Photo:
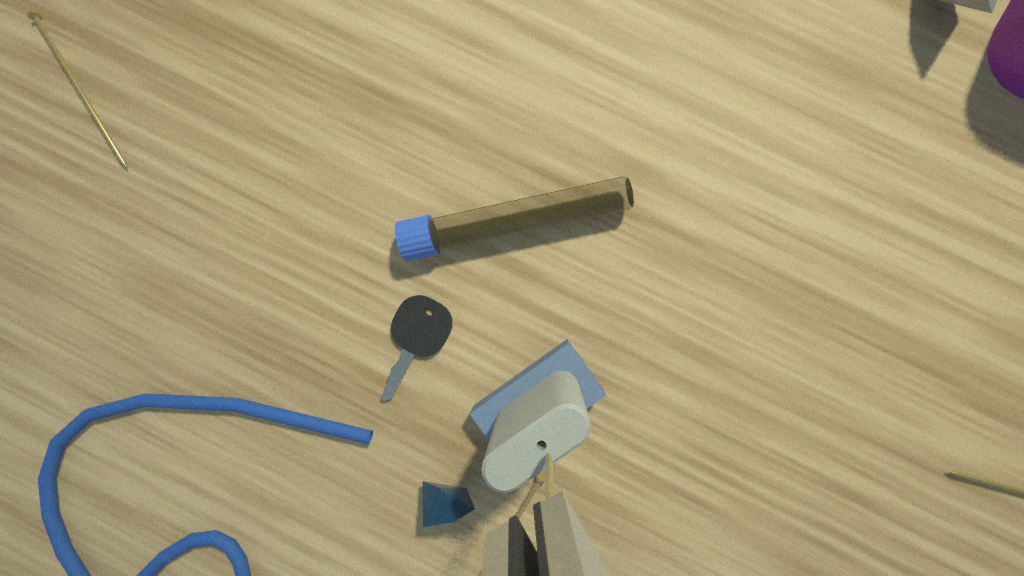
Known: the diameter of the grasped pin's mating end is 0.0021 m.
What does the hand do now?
Move the grasped pin 2.1 mm left and 1.6 mm toward the camera. Then push it straight in.
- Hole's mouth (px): (541, 445)
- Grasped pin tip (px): (548, 452)
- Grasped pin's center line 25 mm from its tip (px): (550, 492)
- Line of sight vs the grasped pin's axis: 21°
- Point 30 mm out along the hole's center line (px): (541, 492)
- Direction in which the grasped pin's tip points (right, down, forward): [0.06, -0.04, 1.00]
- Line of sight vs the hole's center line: 21°
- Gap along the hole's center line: 1.5 mm
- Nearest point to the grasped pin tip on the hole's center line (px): (541, 447)
